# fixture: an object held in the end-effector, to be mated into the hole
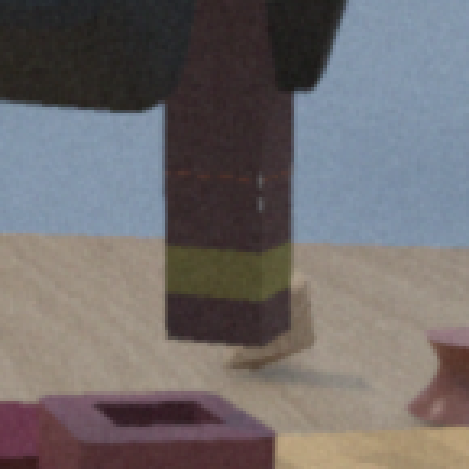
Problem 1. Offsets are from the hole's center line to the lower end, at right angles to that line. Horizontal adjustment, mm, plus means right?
-13 mm

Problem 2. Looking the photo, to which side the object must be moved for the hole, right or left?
Left

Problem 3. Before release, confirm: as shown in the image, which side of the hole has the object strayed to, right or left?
Right

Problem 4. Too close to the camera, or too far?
Too far.
